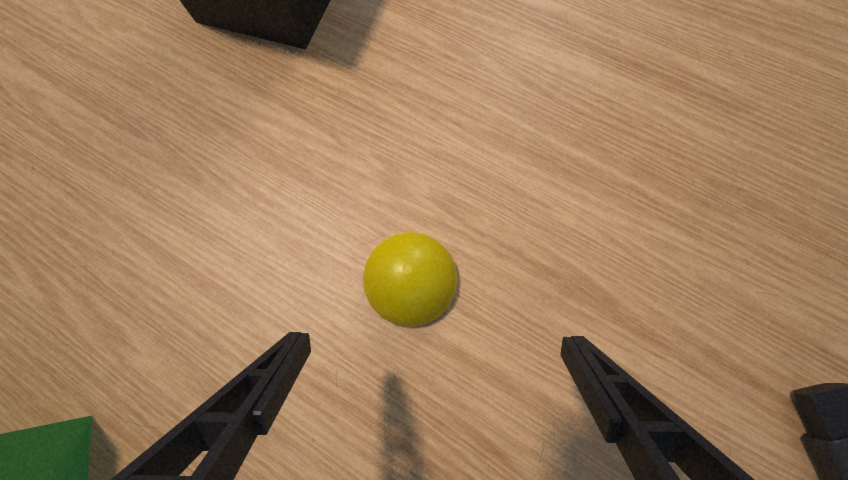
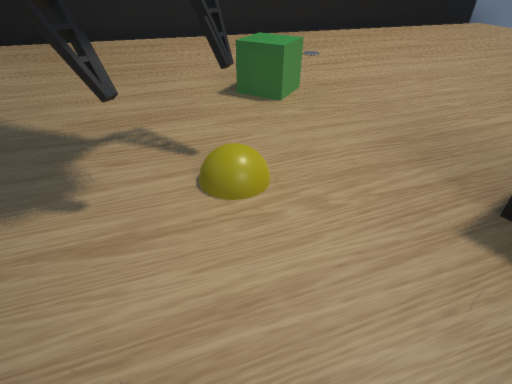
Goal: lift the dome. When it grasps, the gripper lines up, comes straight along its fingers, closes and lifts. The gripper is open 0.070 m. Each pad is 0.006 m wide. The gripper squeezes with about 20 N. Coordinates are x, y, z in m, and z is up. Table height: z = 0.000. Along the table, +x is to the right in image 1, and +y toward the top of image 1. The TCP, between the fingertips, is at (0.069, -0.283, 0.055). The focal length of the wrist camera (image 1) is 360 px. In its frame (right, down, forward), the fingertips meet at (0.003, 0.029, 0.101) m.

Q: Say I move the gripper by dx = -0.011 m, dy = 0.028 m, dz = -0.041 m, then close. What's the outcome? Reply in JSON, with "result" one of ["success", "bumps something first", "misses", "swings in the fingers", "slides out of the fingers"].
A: {"result": "slides out of the fingers"}

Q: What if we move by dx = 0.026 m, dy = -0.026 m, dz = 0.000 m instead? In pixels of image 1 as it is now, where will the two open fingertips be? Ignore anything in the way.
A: (399, 444) and (673, 451)

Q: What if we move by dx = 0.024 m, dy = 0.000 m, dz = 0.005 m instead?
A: (391, 341) and (659, 345)
